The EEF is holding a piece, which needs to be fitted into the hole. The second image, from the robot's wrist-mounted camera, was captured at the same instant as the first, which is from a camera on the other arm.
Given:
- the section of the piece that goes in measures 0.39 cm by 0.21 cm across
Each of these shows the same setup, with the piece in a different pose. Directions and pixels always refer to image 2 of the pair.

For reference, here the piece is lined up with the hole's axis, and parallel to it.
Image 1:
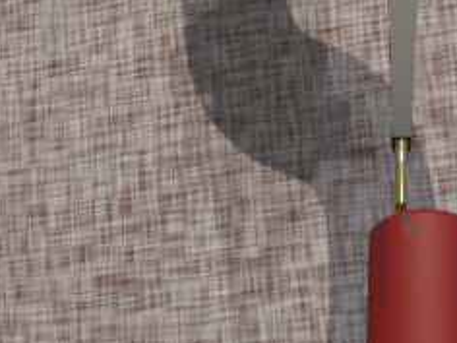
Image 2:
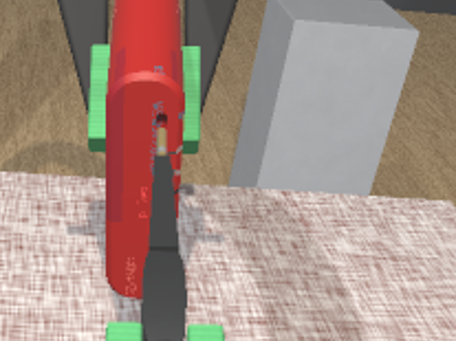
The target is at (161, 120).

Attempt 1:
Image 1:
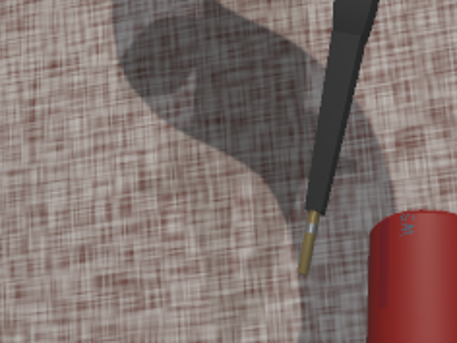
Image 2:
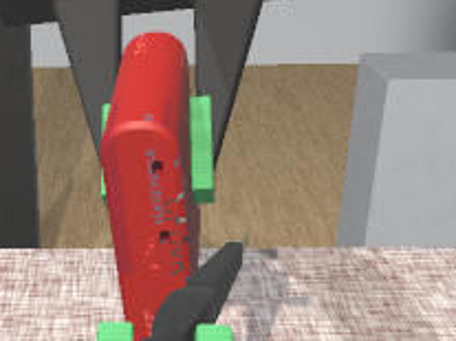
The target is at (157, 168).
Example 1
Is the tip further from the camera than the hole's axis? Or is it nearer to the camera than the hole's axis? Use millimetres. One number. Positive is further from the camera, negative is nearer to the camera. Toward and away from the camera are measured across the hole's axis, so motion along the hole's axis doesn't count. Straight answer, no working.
17.8

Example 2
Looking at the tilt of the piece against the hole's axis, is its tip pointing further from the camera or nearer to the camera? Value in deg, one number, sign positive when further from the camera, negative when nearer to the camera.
17
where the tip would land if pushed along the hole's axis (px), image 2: (245, 234)

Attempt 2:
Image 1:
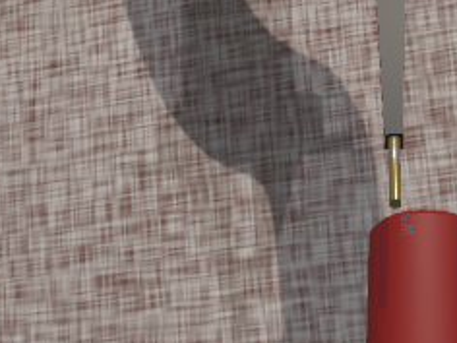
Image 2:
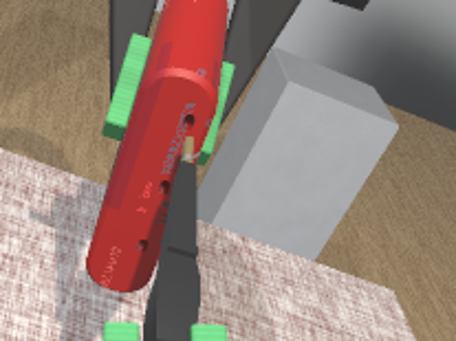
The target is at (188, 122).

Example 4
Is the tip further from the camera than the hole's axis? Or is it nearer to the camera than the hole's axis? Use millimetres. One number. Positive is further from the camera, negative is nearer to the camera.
1.2

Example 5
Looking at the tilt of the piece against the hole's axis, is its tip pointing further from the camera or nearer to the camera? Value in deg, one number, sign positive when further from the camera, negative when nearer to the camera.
0
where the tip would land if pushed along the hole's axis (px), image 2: (190, 127)

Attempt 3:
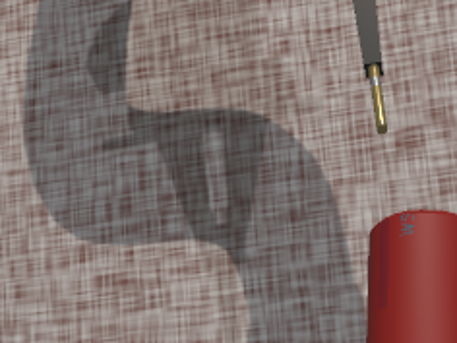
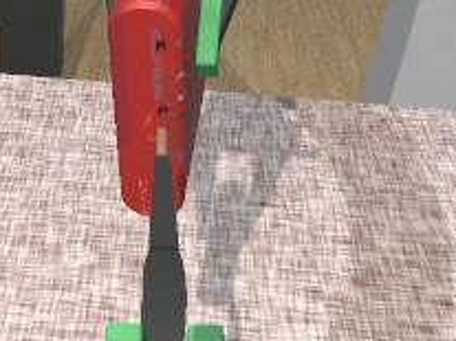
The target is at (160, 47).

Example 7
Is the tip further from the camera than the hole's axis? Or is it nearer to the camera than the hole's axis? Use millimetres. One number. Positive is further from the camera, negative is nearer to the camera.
5.5

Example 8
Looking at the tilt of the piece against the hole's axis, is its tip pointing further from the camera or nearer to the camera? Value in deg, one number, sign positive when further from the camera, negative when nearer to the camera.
8
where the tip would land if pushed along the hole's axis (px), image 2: (175, 70)
